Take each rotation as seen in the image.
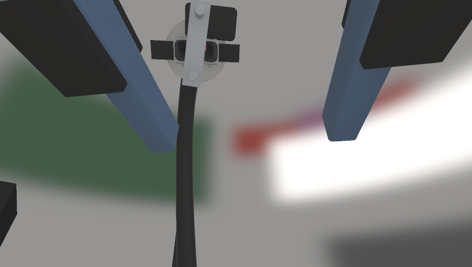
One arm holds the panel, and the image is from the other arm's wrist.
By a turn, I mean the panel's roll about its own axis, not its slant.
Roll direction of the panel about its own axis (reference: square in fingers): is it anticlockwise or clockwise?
clockwise
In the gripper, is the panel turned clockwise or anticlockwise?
clockwise
